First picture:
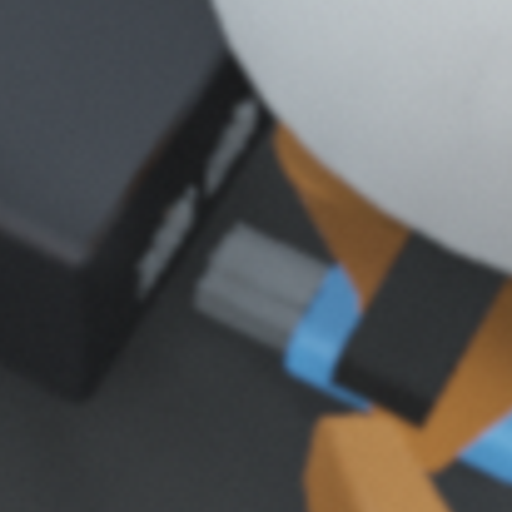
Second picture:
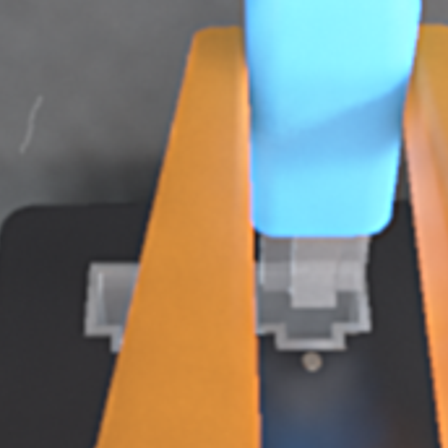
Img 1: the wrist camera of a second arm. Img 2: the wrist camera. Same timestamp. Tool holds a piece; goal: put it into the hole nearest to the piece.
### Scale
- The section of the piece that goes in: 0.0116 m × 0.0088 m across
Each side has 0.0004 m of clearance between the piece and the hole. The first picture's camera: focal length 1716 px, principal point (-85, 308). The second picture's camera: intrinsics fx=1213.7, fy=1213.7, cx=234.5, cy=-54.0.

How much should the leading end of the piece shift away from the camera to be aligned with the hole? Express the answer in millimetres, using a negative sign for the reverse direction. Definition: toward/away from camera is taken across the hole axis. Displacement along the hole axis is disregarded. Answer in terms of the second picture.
0.9

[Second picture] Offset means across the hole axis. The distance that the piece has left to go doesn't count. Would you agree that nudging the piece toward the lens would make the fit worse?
Yes

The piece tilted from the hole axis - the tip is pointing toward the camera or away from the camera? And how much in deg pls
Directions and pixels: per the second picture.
Toward, 0.2°

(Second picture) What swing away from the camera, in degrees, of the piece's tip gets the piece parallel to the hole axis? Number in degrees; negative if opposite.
0.2

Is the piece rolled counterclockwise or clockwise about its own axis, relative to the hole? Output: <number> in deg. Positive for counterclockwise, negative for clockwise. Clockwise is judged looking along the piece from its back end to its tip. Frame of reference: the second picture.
0.0

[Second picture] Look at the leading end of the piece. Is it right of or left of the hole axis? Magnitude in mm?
Right, 0.1 mm
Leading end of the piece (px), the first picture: (215, 265)
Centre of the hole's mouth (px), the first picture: (166, 244)
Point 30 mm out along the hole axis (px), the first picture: (357, 338)
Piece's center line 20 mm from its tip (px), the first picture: (344, 329)
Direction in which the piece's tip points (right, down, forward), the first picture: [-0.83, -0.45, 0.32]
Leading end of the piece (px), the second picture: (310, 267)
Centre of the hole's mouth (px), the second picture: (307, 296)
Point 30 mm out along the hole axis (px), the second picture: (318, 145)
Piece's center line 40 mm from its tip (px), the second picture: (327, 37)
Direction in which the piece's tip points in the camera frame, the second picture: [0.00, 0.74, 0.68]
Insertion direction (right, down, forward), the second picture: [0.00, 0.73, 0.68]
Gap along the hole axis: 7.9 mm
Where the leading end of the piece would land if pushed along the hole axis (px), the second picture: (307, 302)
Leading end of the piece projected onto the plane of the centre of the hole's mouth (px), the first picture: (166, 241)
